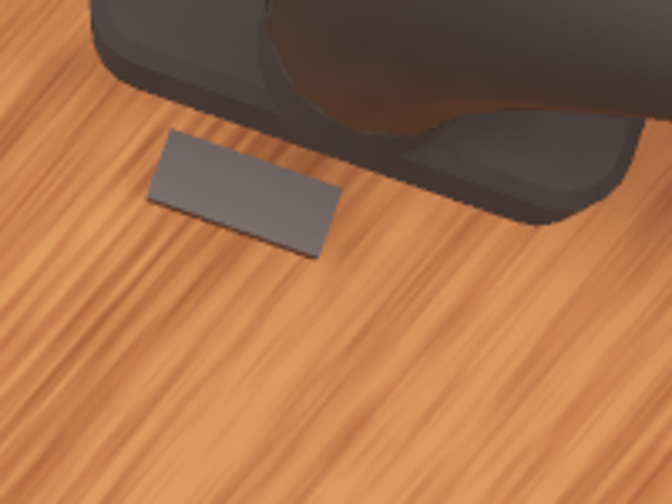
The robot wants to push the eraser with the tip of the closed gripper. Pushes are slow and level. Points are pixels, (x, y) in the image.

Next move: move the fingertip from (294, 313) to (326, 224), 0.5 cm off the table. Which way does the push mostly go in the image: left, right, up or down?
up

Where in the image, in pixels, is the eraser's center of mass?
(243, 195)

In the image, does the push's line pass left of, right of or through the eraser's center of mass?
Right of it

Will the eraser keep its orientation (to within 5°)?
No.
